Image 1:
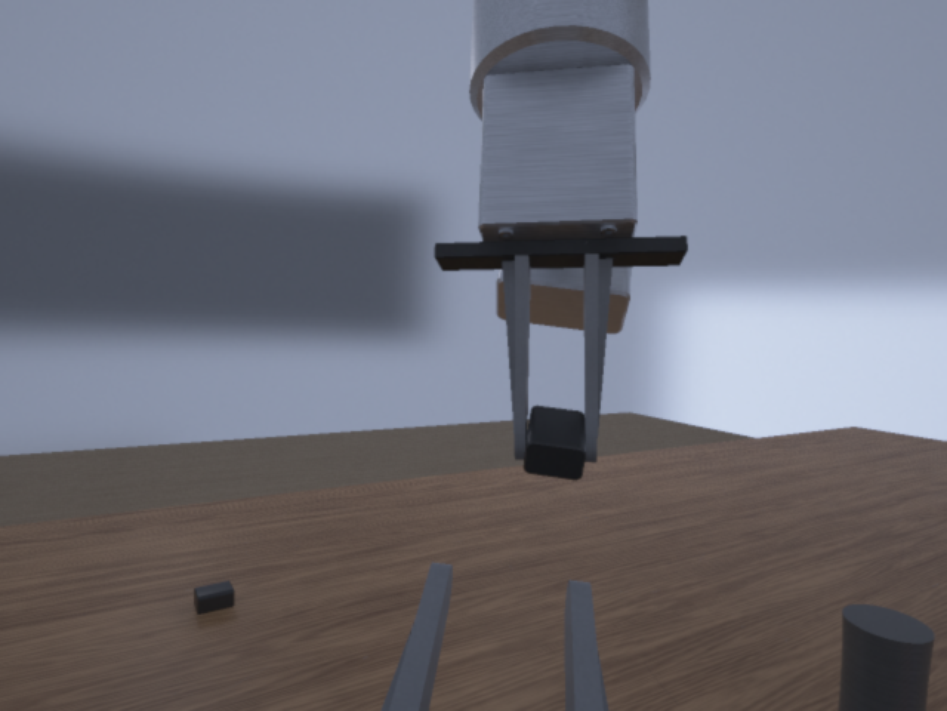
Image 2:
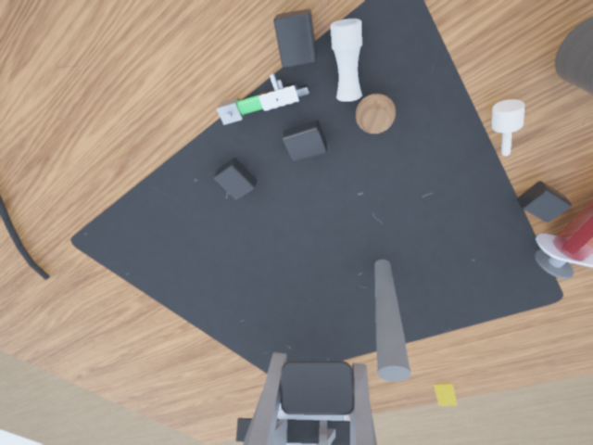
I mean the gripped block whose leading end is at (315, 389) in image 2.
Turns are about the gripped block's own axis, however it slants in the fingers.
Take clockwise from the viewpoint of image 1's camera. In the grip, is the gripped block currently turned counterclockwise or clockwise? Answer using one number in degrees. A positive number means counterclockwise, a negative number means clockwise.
-7
